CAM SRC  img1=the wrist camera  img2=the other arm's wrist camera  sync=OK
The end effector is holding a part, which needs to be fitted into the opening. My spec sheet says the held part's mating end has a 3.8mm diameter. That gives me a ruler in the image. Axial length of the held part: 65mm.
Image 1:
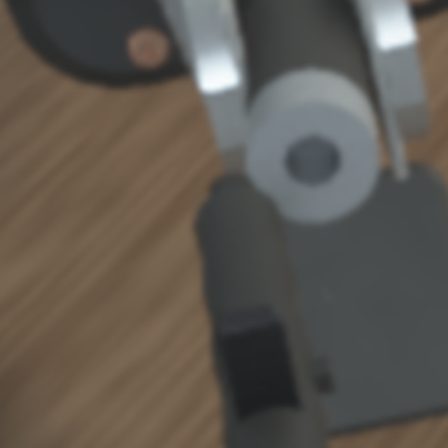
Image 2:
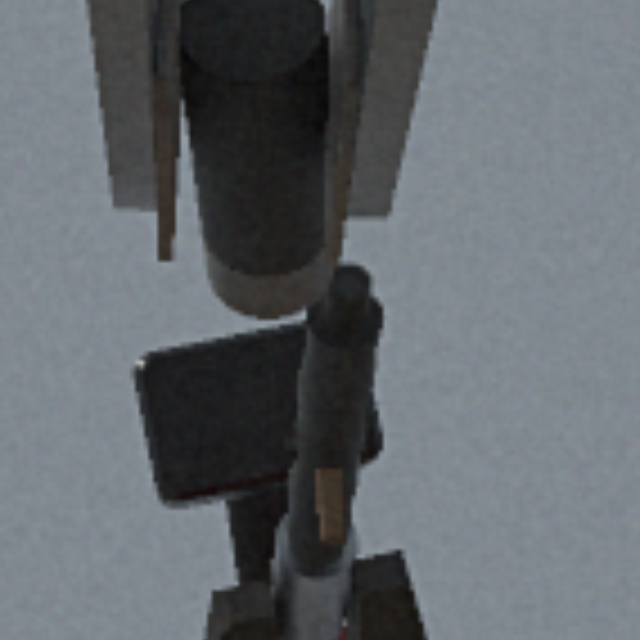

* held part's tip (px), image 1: (232,193)
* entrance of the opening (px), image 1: (313,162)
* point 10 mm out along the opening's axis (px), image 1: (317,220)
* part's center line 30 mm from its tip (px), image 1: (270,406)
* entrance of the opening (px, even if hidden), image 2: (269,265)
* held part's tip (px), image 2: (349,281)
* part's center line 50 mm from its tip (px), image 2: (315,554)
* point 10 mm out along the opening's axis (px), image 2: (274,330)
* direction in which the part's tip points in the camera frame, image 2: [0.04, -0.55, -0.83]
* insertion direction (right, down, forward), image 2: [-0.03, -0.53, -0.85]
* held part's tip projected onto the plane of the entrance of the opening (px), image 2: (349,267)
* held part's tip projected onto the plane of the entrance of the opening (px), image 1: (232,181)
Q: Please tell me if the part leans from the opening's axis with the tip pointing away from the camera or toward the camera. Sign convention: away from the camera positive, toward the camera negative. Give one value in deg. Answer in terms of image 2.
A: 2
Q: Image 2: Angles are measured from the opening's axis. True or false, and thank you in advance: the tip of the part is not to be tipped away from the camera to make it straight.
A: True
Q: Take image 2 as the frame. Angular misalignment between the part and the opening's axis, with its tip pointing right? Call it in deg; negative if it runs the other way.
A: 5
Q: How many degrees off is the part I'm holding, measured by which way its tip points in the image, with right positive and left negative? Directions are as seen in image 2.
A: 5°
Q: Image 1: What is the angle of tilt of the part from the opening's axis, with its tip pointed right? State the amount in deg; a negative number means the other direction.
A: -5
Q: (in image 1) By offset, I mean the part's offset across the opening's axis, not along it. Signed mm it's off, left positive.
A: 6 mm
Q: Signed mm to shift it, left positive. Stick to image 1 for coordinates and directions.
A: -6 mm
